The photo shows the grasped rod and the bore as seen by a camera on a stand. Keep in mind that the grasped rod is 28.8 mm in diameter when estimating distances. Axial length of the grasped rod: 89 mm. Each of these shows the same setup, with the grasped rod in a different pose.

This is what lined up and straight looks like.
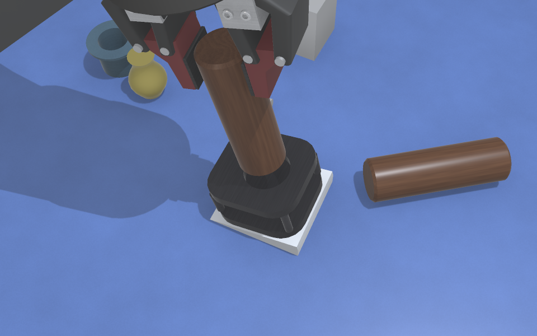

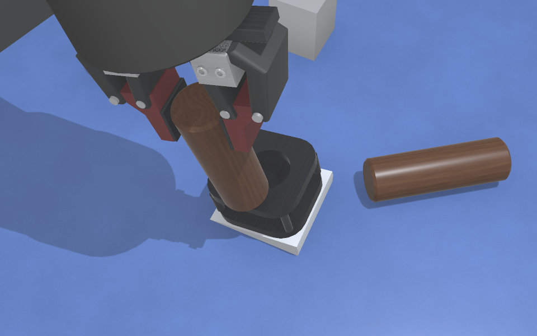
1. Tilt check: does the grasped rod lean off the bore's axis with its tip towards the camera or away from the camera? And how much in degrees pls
7 degrees away

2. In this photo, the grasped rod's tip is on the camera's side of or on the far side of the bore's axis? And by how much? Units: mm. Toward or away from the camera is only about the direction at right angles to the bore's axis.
12.4 mm to the camera's side

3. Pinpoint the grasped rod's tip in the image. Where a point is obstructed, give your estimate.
(245, 190)

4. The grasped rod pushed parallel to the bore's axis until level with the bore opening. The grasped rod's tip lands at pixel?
(247, 194)

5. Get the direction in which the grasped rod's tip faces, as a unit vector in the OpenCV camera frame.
[0.21, 0.48, 0.85]

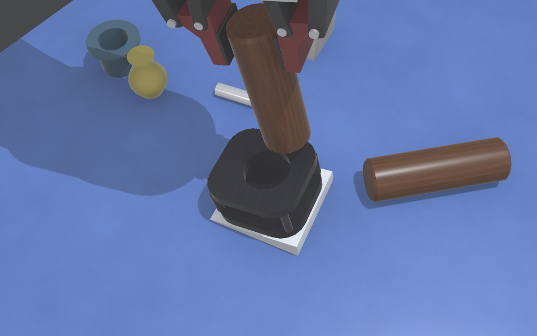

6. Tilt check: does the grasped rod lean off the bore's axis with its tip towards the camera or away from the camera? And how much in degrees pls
0 degrees

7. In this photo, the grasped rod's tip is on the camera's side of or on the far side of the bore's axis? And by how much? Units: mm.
9.8 mm to the far side

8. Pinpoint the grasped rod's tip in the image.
(287, 136)

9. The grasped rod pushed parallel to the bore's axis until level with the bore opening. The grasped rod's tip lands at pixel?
(291, 148)

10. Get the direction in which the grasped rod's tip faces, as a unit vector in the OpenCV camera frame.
[0.21, 0.58, 0.79]

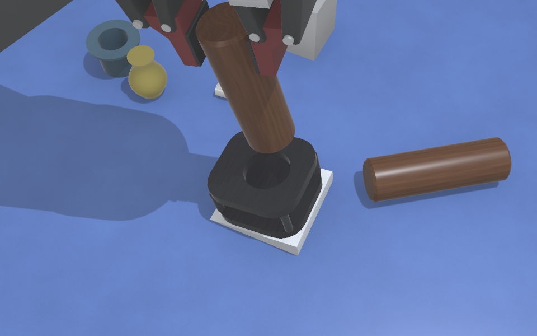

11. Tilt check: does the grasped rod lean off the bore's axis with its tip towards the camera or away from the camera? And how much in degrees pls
3 degrees away

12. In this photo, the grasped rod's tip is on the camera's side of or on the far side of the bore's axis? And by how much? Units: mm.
3.2 mm to the far side

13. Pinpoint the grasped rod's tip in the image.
(271, 134)

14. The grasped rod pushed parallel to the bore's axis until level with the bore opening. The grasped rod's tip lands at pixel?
(280, 160)

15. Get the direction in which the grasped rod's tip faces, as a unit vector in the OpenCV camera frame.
[0.25, 0.53, 0.81]

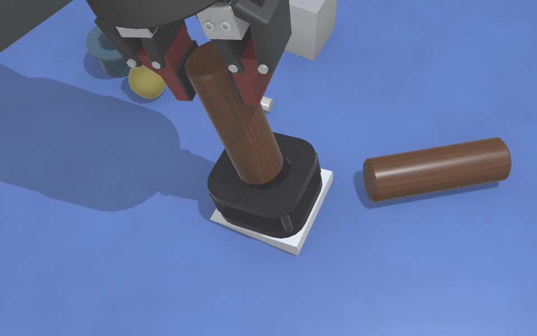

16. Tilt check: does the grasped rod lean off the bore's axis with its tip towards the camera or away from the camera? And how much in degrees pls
3 degrees towards

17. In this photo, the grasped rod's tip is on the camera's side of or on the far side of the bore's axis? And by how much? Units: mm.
1.5 mm to the far side

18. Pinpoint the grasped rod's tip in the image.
(261, 166)

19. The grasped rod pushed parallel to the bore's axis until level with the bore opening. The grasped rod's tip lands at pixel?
(261, 168)

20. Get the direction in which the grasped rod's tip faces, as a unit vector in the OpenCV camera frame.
[0.27, 0.60, 0.75]

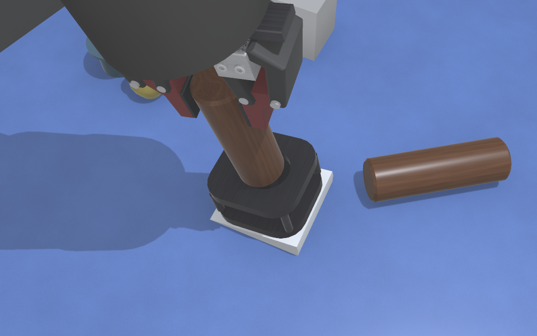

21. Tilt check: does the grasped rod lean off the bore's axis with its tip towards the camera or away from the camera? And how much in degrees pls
7 degrees away

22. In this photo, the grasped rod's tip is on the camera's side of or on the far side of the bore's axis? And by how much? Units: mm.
1.3 mm to the far side

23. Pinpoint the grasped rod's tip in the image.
(261, 167)

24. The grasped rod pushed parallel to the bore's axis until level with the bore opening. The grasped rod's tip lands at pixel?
(262, 168)

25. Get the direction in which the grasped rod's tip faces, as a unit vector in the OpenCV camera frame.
[0.23, 0.47, 0.85]

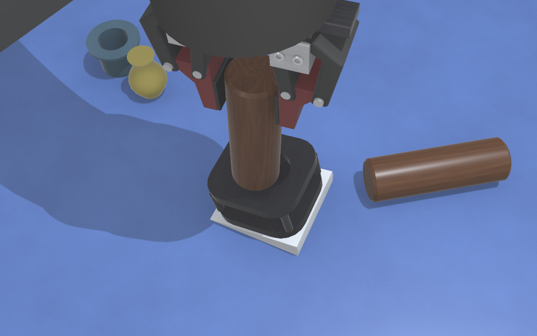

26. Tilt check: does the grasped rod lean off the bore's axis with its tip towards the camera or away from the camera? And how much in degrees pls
8 degrees away

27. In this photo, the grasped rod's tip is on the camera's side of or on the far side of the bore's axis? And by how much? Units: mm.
1.2 mm to the camera's side

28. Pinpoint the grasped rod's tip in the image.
(255, 171)

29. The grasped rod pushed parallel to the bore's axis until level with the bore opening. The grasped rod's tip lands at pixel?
(256, 174)

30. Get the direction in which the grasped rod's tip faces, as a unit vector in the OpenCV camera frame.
[-0.01, 0.53, 0.85]

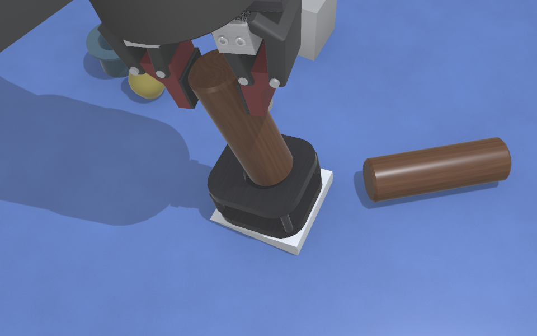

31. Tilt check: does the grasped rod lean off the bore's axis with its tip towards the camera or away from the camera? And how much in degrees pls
0 degrees

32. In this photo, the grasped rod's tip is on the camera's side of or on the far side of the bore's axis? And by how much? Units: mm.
1.0 mm to the camera's side

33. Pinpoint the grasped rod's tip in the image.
(271, 167)

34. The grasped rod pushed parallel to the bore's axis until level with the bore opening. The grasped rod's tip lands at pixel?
(271, 168)

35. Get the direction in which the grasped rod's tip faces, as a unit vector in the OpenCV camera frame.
[0.32, 0.54, 0.78]
